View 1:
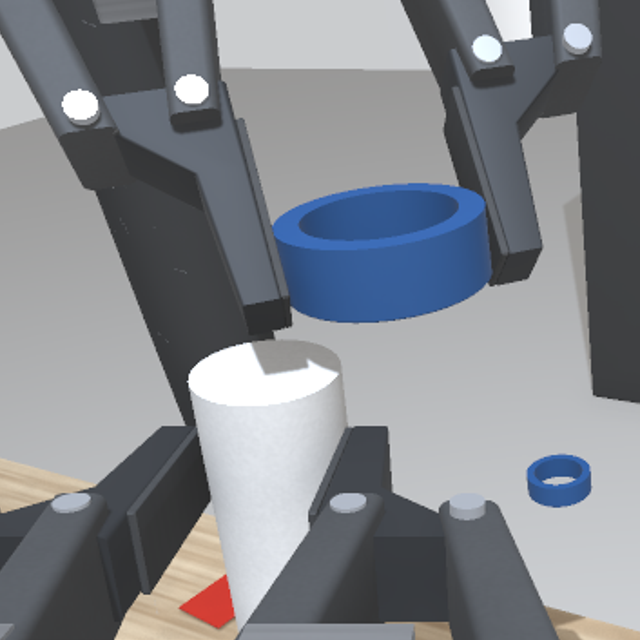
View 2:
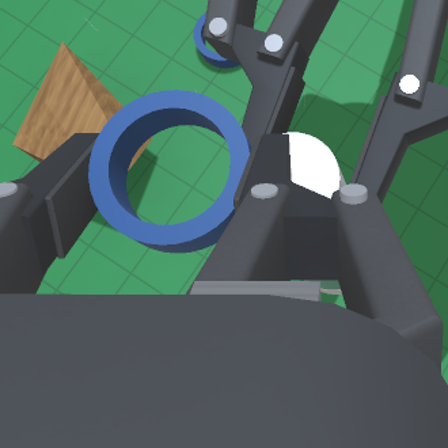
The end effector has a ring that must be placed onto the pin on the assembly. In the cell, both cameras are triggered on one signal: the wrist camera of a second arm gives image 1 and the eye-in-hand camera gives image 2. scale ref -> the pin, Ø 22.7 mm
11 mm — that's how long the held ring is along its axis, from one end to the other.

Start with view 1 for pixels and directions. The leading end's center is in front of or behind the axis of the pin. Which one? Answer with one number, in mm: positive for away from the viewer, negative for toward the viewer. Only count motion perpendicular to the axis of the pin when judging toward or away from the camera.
5.0
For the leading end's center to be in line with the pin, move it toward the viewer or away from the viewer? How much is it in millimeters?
5.0 mm toward
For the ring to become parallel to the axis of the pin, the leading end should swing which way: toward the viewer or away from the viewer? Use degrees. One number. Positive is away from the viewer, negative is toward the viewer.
1
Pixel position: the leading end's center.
(390, 282)
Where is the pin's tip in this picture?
(265, 370)
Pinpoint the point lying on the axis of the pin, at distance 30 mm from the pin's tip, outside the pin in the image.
(235, 173)
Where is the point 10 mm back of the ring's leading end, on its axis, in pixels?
(380, 219)
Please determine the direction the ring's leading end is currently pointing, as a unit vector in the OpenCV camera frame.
[0.08, 0.86, 0.50]
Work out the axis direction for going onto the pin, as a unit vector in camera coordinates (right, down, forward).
[0.00, 0.86, 0.51]
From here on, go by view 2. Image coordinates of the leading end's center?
(183, 178)
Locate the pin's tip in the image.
(289, 179)
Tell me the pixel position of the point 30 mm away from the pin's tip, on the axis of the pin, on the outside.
(259, 134)
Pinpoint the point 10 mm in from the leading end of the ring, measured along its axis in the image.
(170, 166)
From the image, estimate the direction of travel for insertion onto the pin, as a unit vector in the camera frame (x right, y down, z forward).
[0.07, 0.30, 0.95]
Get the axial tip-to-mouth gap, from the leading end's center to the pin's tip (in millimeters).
10.6
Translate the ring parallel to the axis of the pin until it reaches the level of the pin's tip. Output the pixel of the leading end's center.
(198, 192)
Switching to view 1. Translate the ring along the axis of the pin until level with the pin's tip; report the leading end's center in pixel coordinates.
(395, 344)
